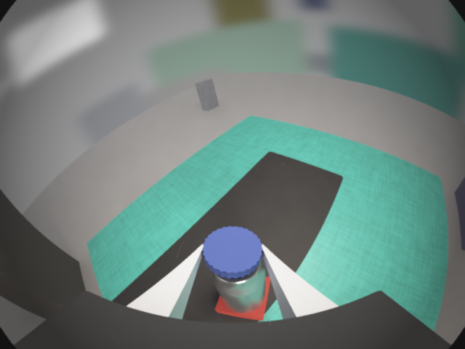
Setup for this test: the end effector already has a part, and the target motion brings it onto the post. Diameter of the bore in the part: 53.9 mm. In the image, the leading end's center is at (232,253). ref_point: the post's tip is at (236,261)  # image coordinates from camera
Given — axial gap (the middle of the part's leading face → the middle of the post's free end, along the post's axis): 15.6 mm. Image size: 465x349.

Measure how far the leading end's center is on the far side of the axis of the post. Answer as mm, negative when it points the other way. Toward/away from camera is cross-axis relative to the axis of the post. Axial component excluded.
0.7

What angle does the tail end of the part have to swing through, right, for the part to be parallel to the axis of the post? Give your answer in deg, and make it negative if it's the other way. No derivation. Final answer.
-8
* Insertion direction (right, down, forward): [0.14, 0.87, 0.47]
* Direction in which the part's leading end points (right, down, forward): [0.00, 0.88, 0.47]
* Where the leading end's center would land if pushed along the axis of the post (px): (234,261)
